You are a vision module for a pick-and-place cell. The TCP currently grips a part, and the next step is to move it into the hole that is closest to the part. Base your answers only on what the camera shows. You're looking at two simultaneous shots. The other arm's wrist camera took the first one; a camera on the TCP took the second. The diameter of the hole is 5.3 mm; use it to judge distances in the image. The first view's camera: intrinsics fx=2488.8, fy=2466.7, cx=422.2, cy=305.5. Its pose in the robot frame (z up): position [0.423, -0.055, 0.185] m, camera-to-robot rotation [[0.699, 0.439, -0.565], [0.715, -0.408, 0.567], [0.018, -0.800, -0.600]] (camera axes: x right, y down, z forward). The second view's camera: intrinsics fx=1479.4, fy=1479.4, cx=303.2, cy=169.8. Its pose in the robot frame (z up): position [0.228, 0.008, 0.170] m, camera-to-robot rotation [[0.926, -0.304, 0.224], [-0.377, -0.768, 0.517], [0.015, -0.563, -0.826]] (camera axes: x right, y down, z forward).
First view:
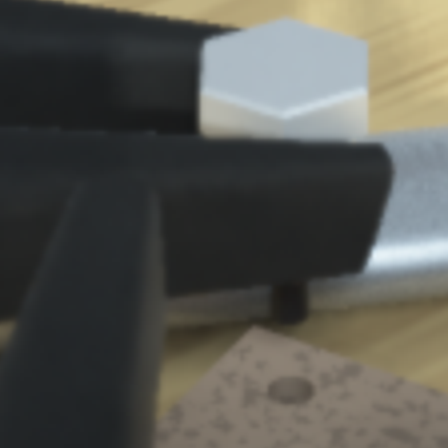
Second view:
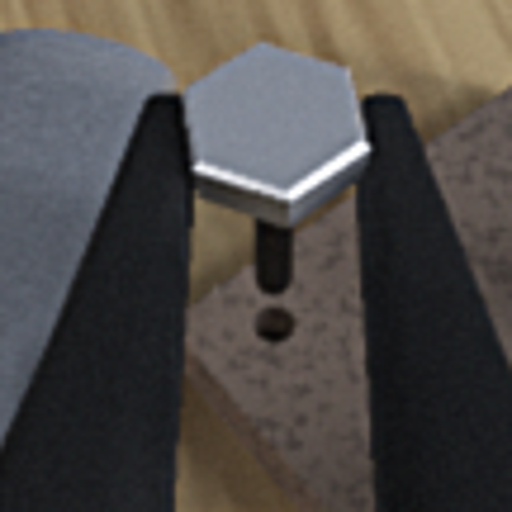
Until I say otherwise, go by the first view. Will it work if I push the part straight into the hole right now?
Yes. It's lined up and straight, so guide it straight in.
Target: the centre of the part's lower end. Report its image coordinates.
[289, 313]
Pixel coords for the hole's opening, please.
[290, 390]
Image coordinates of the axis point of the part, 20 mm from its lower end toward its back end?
[286, 161]
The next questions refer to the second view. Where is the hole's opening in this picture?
[274, 323]
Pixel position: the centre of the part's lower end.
[273, 278]
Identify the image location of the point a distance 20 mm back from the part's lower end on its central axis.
[273, 183]
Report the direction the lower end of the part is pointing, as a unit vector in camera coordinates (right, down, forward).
[-0.02, 0.56, 0.83]
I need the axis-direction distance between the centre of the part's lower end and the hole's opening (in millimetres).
10.9
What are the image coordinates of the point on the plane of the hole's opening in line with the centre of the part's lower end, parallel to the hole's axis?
[274, 323]
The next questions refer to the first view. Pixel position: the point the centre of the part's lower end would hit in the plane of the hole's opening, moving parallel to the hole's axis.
[291, 390]
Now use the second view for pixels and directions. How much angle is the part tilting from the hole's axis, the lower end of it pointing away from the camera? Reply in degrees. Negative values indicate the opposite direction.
0
